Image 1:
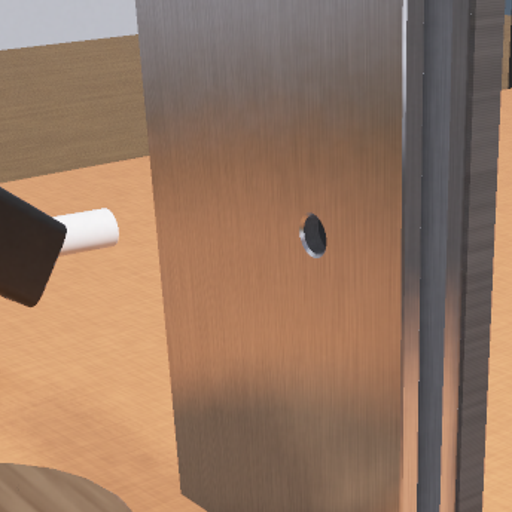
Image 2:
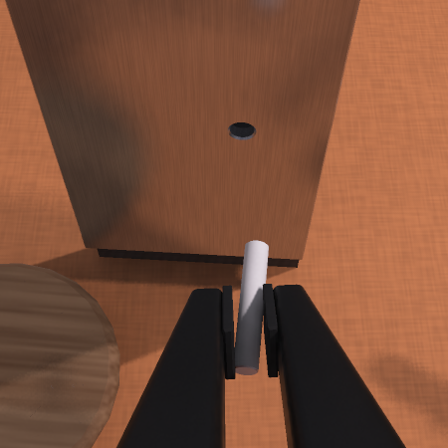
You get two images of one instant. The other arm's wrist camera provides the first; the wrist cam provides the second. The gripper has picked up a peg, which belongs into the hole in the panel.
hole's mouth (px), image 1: (312, 235)
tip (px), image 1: (110, 227)
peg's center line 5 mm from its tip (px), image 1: (79, 232)
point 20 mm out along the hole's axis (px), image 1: (215, 257)
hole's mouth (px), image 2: (241, 131)
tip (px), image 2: (256, 245)
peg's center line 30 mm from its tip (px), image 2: (245, 367)
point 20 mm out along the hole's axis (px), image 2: (238, 192)
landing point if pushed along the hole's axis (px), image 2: (262, 108)
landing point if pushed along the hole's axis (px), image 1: (329, 184)

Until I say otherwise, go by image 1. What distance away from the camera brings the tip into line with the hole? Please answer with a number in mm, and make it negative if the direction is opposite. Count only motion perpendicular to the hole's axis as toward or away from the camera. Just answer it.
8.2

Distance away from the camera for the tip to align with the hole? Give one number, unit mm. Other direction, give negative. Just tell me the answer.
8.2

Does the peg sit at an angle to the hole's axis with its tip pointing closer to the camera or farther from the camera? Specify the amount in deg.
closer, 2°

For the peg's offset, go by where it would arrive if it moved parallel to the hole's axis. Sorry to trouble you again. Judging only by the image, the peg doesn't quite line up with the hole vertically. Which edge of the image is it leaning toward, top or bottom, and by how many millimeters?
Top, 7.7 mm
